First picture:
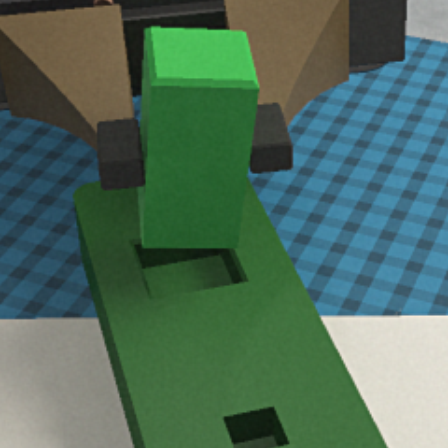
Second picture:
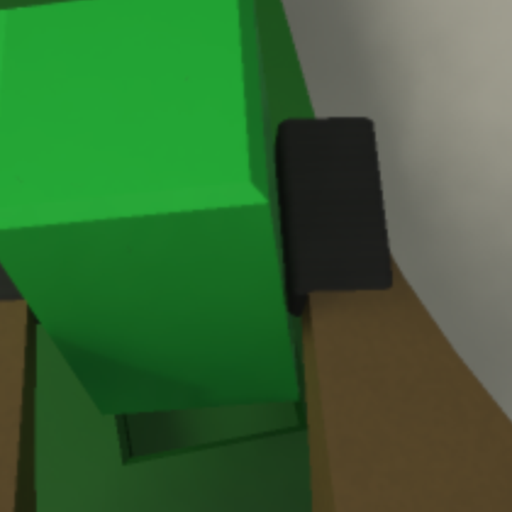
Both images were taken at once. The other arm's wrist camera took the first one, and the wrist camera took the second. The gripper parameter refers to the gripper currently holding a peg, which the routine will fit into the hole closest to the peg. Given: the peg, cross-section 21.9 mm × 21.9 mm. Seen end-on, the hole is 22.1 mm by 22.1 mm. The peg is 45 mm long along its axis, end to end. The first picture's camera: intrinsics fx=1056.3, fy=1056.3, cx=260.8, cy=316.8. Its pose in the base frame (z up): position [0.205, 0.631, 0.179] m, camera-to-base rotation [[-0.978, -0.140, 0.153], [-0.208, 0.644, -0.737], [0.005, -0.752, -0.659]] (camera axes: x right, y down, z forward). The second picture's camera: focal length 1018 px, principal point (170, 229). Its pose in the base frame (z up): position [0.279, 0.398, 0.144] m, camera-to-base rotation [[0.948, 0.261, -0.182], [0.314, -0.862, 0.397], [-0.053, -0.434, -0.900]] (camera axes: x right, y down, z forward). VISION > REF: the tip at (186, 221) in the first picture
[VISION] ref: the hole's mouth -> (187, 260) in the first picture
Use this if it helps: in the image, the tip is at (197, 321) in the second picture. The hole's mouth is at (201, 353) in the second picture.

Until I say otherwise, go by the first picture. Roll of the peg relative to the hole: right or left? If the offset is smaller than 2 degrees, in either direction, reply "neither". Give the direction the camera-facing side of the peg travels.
left
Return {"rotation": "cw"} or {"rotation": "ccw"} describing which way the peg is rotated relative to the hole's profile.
{"rotation": "cw"}
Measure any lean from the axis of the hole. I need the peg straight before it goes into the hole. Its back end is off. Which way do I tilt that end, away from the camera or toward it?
Away from the camera.
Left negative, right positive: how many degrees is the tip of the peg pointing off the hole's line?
-6°
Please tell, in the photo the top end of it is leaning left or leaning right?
right
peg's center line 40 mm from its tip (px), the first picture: (199, 73)
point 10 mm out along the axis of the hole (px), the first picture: (185, 226)
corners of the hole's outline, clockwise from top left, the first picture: (133, 241), (219, 226), (243, 279), (152, 296)
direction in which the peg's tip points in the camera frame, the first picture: [-0.12, 0.71, 0.69]
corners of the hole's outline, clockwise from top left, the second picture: (102, 290), (267, 259), (307, 421), (129, 456)
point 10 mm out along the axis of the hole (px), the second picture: (198, 326)
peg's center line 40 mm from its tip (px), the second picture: (130, 124)
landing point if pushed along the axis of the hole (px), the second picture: (200, 353)
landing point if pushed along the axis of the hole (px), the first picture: (188, 260)
